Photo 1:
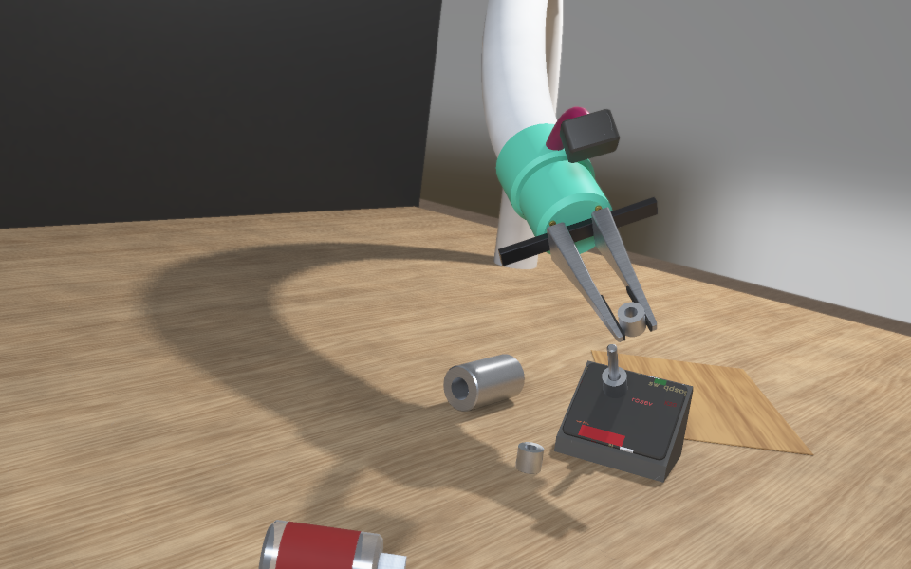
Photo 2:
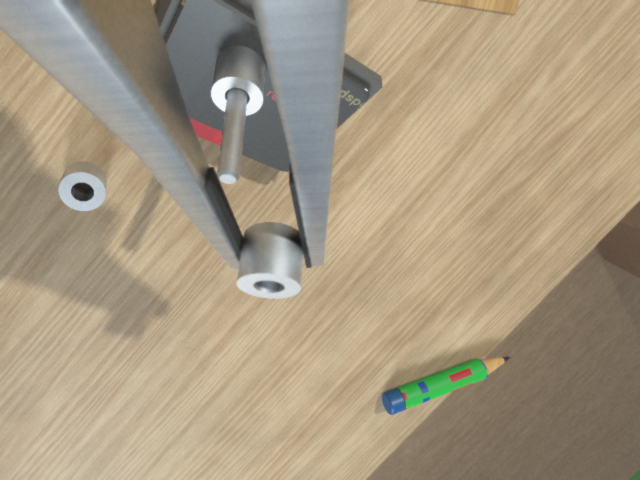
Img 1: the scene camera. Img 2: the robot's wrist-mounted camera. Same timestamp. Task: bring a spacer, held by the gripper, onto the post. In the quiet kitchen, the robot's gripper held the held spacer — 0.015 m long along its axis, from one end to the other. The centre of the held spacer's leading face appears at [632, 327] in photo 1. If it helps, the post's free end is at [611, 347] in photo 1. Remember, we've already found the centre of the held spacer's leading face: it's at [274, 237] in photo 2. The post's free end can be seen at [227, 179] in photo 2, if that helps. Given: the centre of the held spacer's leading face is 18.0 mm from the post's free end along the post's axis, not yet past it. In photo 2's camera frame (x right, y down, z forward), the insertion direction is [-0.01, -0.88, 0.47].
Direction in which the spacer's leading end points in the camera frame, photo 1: [0.22, 0.65, 0.73]
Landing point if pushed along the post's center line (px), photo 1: [633, 344]
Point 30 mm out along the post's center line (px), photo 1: [609, 318]
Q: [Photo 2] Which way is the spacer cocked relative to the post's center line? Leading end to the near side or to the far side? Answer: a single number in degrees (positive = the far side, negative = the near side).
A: 1
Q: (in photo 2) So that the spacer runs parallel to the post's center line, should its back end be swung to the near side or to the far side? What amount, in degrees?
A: Far side, 1°
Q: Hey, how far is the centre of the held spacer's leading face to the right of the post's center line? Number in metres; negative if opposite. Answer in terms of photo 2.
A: 0.0143
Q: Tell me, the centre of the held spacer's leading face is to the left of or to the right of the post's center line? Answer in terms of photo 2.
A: Right
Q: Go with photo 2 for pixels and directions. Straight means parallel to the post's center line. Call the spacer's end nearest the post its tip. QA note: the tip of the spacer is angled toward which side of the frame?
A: Right
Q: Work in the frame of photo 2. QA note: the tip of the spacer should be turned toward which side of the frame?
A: Left
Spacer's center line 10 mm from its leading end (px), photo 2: [270, 270]
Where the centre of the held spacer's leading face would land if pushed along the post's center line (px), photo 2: [276, 183]
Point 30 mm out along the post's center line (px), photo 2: [216, 274]
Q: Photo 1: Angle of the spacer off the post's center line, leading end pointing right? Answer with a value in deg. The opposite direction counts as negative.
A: 3
